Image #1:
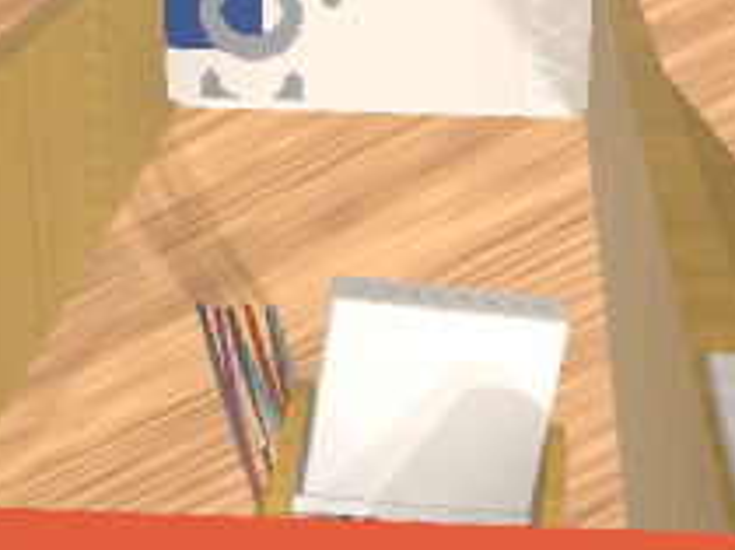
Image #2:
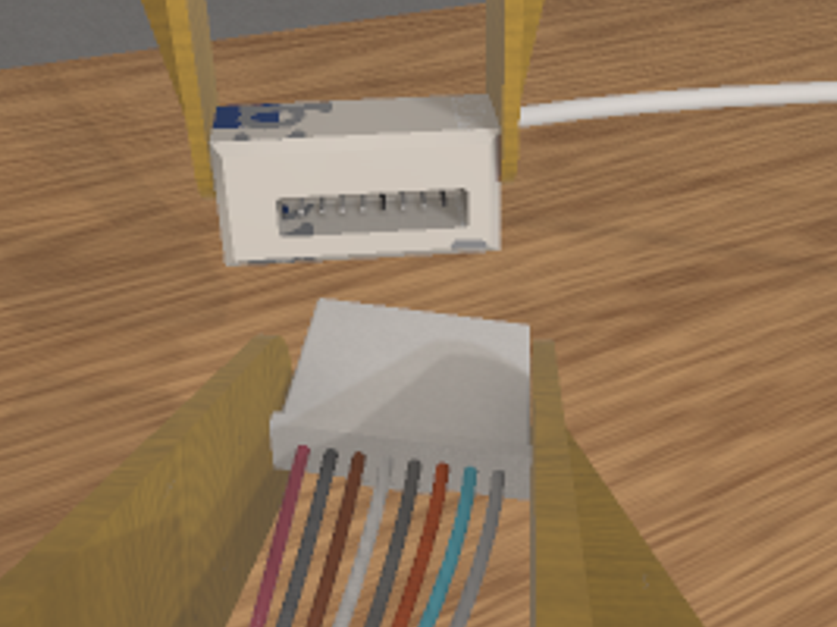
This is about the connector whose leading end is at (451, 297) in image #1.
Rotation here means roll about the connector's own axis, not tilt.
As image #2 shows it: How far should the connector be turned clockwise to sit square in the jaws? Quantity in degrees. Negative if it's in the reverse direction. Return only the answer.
-7
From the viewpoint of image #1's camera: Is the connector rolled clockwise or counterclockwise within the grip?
counterclockwise
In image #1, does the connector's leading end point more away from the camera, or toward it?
toward
